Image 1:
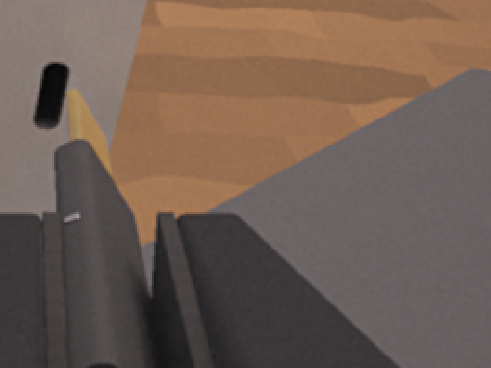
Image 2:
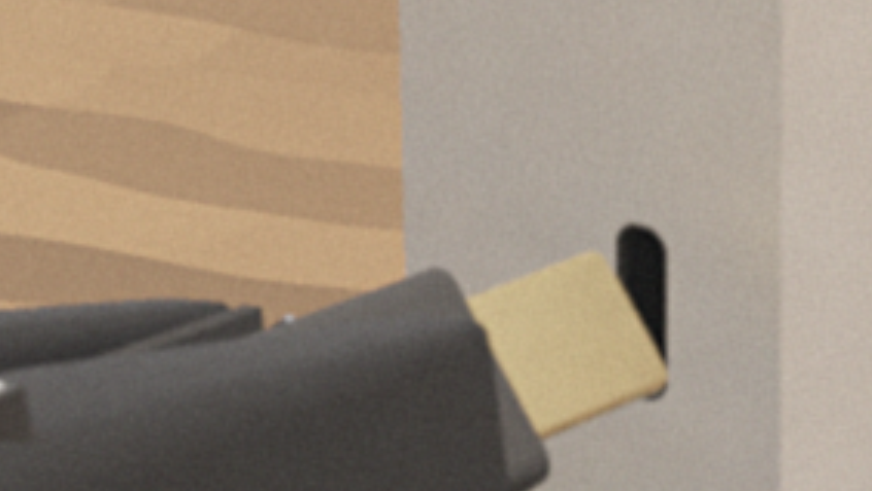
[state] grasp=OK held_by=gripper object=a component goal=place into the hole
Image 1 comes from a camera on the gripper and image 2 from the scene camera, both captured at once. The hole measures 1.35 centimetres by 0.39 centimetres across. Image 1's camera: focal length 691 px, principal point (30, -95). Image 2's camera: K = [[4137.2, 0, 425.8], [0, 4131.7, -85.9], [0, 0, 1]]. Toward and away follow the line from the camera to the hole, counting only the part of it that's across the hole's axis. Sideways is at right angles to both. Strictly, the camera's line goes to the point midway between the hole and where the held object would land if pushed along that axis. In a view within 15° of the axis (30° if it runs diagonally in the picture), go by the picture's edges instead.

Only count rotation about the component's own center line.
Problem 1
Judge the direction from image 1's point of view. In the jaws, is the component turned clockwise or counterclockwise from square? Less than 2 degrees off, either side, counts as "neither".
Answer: Counterclockwise

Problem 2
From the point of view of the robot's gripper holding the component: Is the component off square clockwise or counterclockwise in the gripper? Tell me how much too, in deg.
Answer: 28.5 degrees counterclockwise

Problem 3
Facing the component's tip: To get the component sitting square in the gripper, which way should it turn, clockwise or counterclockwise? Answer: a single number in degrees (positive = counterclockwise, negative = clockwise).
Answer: +28.5
